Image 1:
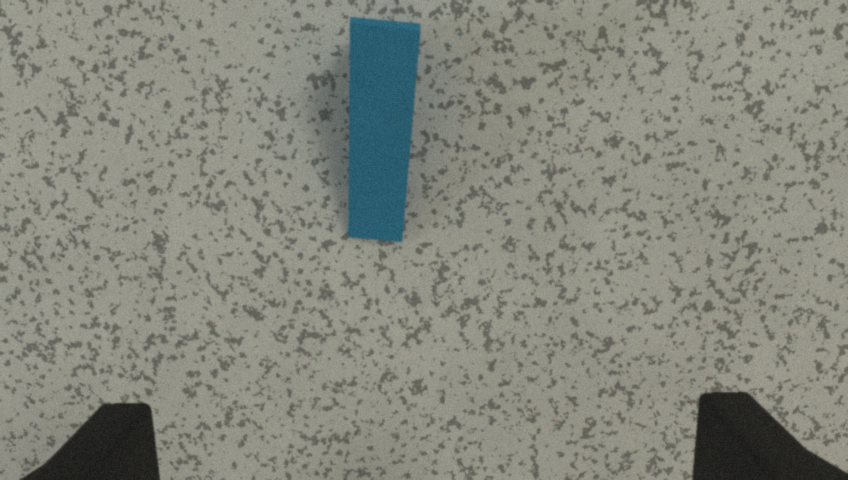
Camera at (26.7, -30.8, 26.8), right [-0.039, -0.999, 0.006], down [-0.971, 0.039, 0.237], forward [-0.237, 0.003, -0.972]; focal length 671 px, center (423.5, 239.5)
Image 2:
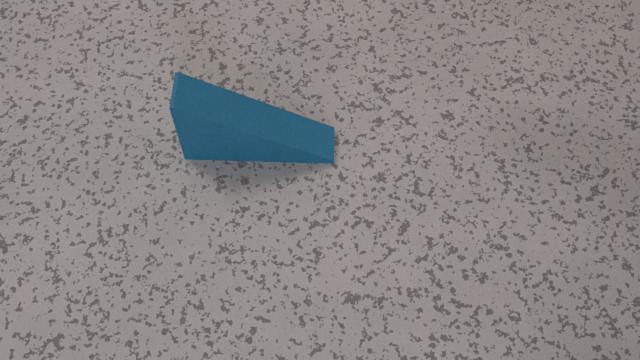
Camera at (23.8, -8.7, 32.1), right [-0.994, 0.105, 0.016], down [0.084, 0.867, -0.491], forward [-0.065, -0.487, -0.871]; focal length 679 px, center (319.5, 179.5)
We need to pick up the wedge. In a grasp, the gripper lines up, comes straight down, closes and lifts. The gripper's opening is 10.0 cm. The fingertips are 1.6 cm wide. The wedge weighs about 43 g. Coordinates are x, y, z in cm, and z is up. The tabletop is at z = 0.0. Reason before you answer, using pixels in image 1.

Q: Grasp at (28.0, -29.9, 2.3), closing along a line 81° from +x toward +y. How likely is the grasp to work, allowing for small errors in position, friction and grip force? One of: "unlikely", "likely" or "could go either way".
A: Open fingertips: (251, 23) and (535, 58)
Their height above the table: 2.3 cm
Way in: clear.
The fingers overlap it by 2.6 cm from their tips.
Width at the pads: 2.1 cm
Once gripped, the pads press on it head-on.
Weight: about 43 g
Center of mass: (383, 109), 2.5 cm horizontally from the middle of where it's gripped
The pads can hold that.
Answer: likely
